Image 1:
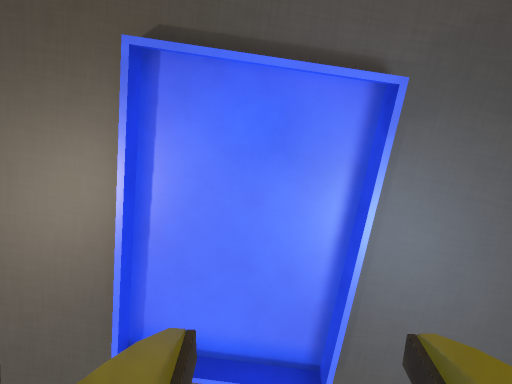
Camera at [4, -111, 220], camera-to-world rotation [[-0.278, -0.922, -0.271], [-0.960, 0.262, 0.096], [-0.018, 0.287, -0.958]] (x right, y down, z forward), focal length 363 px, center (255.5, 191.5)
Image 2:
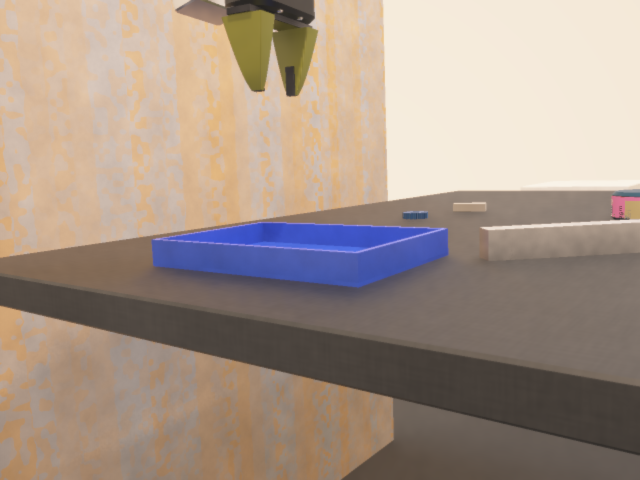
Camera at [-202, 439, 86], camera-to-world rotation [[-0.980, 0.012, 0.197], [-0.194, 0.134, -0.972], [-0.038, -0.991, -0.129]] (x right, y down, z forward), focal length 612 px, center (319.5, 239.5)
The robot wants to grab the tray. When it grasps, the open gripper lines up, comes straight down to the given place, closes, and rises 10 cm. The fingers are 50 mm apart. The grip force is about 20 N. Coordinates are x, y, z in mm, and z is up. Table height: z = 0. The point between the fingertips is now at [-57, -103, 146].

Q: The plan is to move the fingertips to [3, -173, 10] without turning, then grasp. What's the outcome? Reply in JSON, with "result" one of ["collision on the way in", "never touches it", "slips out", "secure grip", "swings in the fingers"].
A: {"result": "collision on the way in"}

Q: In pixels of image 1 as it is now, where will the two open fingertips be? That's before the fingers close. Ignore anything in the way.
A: [326, 50] and [419, 51]

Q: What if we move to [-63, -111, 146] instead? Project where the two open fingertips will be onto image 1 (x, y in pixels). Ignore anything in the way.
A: [234, 355] and [440, 359]

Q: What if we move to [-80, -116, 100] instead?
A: [269, 301] and [402, 303]

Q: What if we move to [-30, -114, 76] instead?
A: [229, 164] and [353, 166]

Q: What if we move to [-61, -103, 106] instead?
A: [219, 272] and [362, 275]

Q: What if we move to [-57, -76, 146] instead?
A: [92, 368] and [292, 373]

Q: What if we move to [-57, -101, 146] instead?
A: [189, 346] and [396, 350]
